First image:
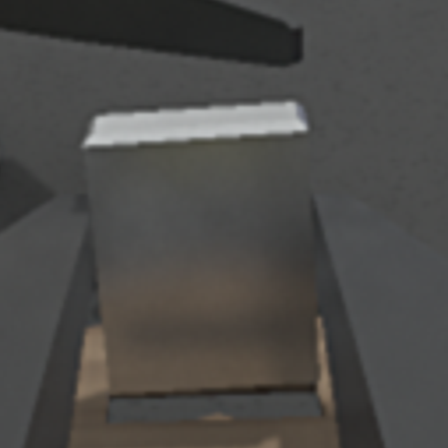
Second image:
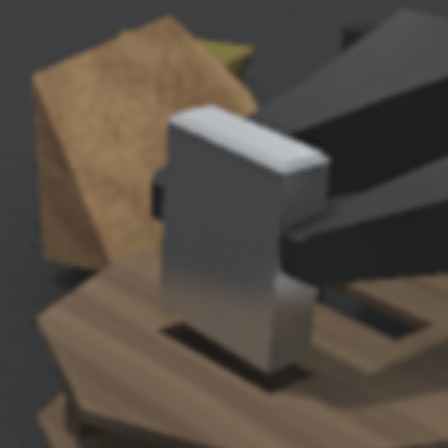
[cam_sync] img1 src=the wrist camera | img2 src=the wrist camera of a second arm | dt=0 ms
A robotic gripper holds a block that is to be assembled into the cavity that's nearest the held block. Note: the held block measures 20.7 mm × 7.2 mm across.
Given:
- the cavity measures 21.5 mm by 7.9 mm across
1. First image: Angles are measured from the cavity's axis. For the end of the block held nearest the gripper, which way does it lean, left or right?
left
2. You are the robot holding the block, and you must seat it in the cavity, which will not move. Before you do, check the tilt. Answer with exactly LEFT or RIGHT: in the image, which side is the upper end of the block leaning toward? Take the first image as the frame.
LEFT
